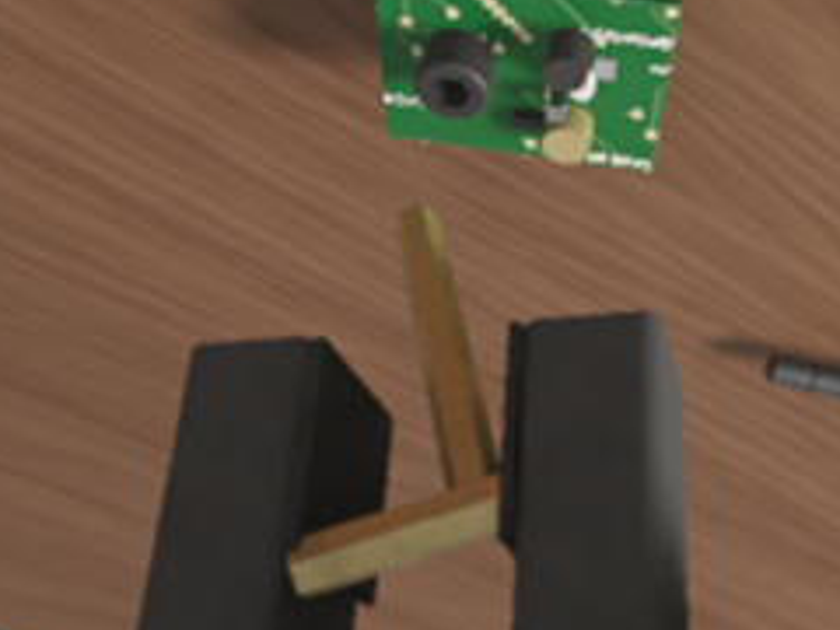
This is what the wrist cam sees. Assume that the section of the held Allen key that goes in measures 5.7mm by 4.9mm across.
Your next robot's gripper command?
Tilt the held Allen key's tail end 14° left and 21° away from the camera, pivoting on its tip. Turn it 15° clockwise, as seen from its tail end. Move the held Allen key 1.5 mm away from the camera. Then slide it straight in.
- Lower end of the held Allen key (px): (416, 221)
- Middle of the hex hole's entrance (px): (450, 93)
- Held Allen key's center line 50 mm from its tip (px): (479, 506)
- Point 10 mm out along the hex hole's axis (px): (437, 144)
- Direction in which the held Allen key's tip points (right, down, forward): [-0.26, -0.60, 0.76]
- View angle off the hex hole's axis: 45°
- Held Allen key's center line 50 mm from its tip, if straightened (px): (322, 592)
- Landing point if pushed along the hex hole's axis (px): (450, 86)
